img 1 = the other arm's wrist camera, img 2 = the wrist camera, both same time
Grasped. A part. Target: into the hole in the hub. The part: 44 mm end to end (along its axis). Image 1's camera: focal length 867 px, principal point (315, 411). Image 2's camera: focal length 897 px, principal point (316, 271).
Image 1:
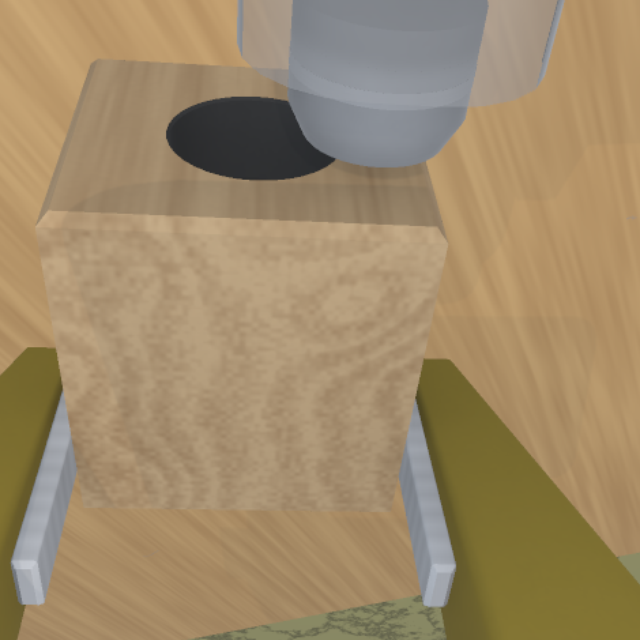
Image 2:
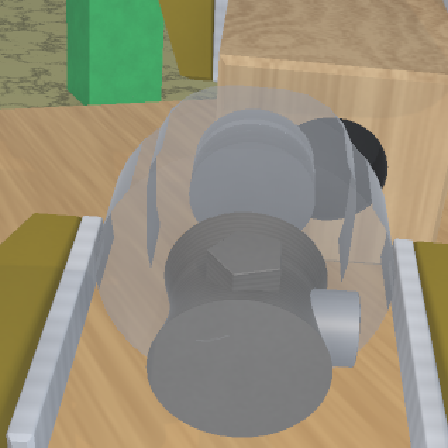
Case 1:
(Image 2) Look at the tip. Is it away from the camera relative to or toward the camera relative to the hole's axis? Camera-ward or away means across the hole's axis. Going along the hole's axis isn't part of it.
Toward

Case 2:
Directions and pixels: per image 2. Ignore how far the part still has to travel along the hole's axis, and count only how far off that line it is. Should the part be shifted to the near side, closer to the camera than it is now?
No

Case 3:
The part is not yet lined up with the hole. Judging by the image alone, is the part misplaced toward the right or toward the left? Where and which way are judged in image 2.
Toward the left
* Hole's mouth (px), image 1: (255, 135)
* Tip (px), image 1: (373, 132)
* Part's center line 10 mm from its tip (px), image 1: (387, 17)
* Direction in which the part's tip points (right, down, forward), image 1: [-0.08, 0.71, 0.70]
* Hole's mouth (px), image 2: (328, 170)
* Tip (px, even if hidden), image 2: (255, 152)
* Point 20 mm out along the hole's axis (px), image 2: (334, 251)
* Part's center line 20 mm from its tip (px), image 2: (249, 234)
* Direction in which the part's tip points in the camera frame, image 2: [-0.02, -0.59, 0.81]
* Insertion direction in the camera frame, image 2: [-0.02, -0.59, 0.81]
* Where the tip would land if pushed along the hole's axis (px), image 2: (256, 143)
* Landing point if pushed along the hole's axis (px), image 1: (369, 158)

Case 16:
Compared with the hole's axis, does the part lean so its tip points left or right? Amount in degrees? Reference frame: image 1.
0°
